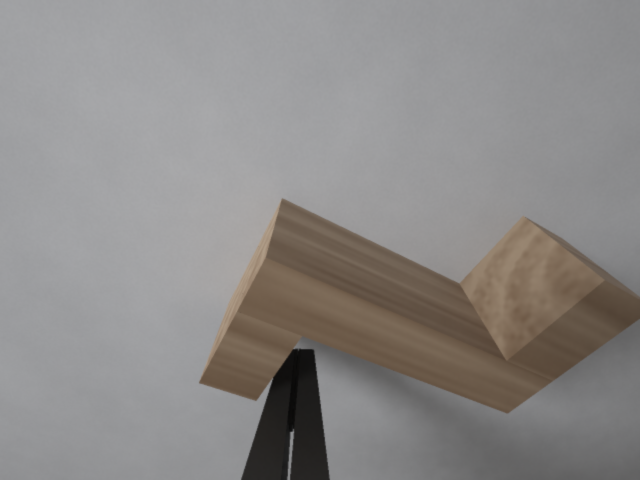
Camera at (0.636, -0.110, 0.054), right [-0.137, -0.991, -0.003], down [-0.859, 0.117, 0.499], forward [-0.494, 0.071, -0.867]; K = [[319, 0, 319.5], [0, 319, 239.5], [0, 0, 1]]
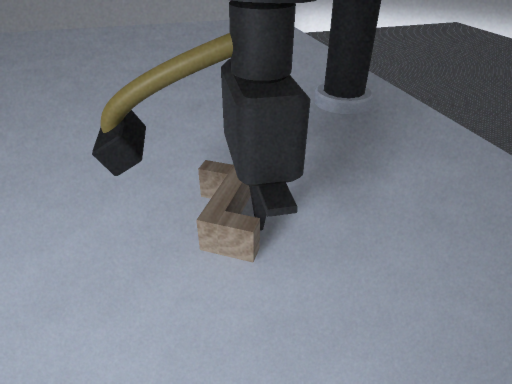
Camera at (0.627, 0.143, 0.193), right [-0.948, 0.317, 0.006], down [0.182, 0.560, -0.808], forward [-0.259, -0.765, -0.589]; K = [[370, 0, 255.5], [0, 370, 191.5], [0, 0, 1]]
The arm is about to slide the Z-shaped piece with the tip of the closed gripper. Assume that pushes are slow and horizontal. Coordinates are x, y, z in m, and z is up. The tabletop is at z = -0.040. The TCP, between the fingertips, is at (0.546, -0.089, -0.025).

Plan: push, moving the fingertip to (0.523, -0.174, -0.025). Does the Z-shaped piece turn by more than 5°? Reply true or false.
false

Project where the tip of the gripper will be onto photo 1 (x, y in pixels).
(530, 371)

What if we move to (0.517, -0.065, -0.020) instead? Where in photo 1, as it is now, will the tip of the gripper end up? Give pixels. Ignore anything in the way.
(249, 417)
